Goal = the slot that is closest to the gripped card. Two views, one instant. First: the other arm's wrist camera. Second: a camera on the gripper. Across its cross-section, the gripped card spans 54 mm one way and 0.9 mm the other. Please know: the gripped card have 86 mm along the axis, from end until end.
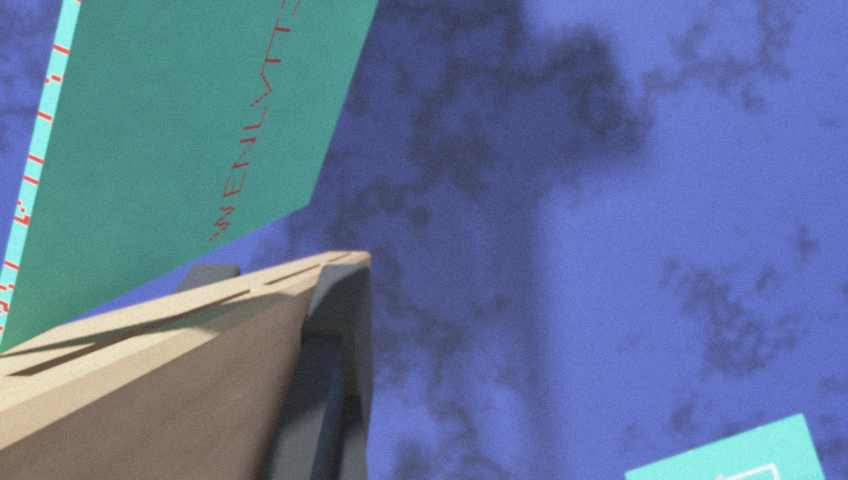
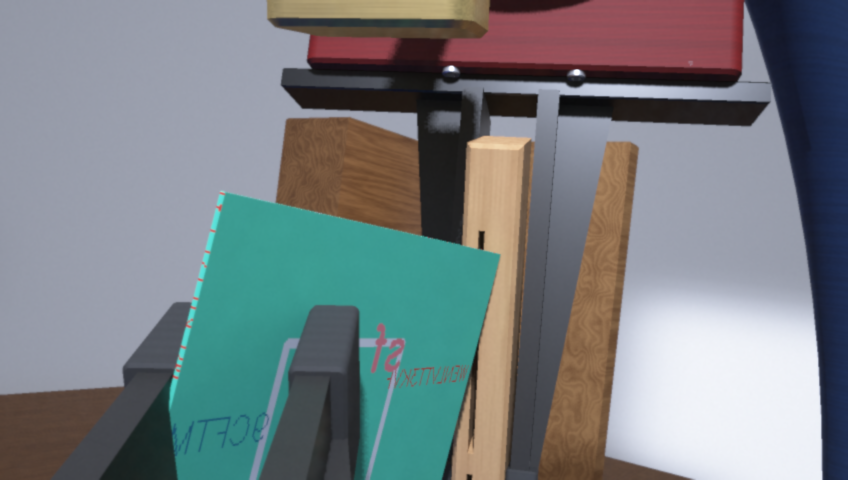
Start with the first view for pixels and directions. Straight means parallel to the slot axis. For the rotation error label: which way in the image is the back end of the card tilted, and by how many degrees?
Right, 15°
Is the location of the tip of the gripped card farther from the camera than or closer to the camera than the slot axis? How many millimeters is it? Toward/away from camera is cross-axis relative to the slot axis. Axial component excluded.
farther, 3 mm
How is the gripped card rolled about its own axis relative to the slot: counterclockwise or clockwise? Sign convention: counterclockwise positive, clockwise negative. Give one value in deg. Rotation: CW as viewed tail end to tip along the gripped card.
-9
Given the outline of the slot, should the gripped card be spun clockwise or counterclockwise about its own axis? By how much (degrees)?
counterclockwise, 9°
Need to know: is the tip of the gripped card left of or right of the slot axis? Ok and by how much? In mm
right, 2 mm
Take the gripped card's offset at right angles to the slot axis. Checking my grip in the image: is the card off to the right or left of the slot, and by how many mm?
Right, 2 mm
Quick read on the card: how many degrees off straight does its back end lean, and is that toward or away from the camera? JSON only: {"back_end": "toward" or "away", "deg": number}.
{"back_end": "toward", "deg": 21}
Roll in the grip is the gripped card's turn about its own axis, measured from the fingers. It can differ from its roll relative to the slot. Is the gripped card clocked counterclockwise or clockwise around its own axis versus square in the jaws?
clockwise
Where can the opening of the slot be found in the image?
(185, 314)
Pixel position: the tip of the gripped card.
(205, 252)
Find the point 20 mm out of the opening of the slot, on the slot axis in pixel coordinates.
(184, 89)
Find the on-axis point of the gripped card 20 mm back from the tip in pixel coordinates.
(268, 46)
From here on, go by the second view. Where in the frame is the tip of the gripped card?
(469, 368)
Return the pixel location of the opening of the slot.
(475, 345)
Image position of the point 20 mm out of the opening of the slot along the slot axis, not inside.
(464, 375)
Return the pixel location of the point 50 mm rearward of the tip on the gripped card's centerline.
(337, 378)
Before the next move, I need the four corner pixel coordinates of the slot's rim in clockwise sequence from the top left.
(478, 234), (484, 234), (473, 450), (467, 449)
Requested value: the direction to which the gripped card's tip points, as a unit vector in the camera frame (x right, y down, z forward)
[0.50, 0.11, 0.86]
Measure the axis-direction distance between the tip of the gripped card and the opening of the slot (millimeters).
5 mm
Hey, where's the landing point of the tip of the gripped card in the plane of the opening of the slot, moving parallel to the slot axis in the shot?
(472, 360)
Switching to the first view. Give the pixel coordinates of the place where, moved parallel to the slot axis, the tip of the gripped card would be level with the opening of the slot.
(205, 309)
